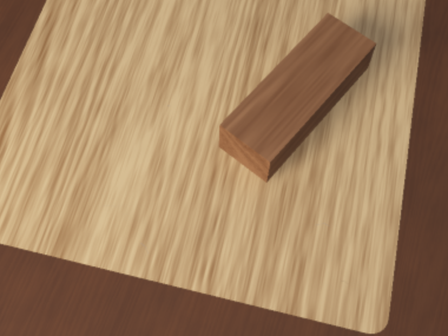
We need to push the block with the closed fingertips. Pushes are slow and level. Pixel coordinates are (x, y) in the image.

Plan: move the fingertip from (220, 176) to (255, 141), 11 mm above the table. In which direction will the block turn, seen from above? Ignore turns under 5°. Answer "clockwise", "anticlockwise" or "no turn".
no turn
